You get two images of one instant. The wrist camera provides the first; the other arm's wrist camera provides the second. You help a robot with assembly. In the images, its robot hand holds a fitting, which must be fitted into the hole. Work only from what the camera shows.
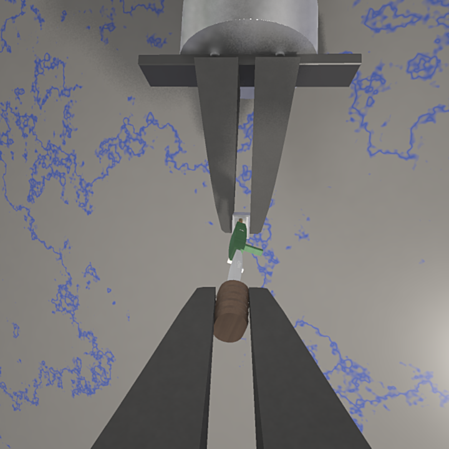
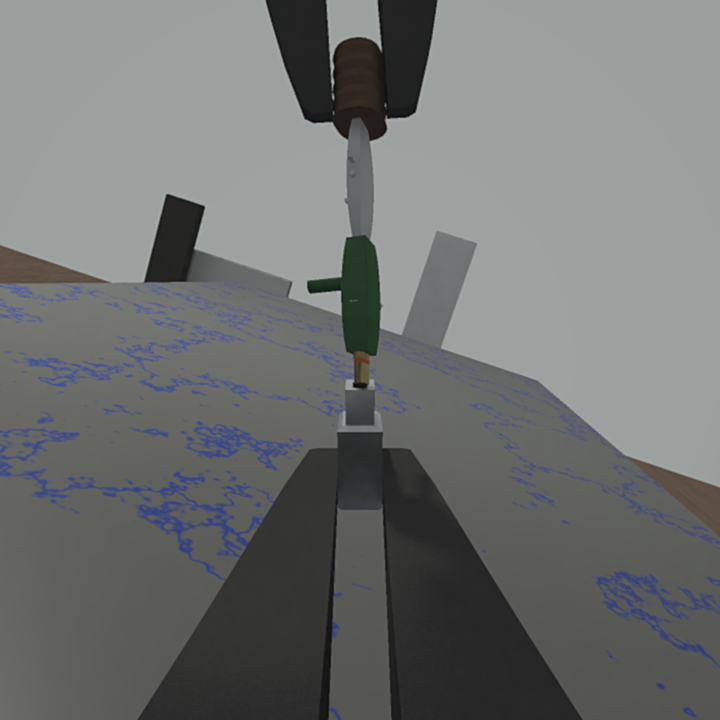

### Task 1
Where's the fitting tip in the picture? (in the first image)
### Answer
(239, 222)
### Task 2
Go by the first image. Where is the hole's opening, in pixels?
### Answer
(240, 229)
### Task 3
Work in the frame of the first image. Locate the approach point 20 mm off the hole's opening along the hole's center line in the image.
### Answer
(238, 235)
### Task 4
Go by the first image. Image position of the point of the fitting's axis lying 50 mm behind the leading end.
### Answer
(233, 288)
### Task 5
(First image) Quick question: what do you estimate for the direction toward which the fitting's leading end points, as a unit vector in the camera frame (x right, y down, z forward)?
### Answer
[0.08, -0.46, 0.88]
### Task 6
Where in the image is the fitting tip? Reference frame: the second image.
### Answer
(361, 383)
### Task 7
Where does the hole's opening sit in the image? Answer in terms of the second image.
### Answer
(359, 384)
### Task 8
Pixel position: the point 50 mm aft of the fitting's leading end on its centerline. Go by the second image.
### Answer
(360, 140)
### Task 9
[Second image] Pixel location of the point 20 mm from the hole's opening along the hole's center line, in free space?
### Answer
(359, 281)
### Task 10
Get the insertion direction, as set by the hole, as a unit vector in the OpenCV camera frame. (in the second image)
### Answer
[0.00, 0.98, 0.19]
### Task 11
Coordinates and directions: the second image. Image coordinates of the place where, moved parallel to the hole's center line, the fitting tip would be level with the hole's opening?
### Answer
(361, 388)
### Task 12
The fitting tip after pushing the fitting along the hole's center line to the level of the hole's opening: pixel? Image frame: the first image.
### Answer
(239, 222)
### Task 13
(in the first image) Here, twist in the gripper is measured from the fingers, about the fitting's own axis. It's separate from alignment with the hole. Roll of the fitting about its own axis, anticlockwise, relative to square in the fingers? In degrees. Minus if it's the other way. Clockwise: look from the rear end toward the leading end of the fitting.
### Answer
-18
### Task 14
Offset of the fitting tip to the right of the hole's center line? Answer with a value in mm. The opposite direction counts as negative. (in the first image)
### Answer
-0.3
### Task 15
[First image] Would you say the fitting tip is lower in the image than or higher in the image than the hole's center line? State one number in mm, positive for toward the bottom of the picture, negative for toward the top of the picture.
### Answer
-3.1
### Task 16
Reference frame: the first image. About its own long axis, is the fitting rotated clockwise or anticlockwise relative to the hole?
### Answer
clockwise
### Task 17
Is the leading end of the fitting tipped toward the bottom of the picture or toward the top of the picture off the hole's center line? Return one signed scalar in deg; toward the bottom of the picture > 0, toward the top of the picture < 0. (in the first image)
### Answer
-20
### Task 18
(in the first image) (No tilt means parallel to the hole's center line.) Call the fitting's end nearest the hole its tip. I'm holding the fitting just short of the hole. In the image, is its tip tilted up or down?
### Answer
Up
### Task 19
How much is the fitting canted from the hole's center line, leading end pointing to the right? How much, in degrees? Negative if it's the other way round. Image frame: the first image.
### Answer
0
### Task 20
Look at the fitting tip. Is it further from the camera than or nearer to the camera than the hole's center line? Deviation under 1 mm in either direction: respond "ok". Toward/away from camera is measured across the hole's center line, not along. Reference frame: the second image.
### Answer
nearer
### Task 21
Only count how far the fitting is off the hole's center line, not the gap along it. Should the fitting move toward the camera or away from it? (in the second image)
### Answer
away
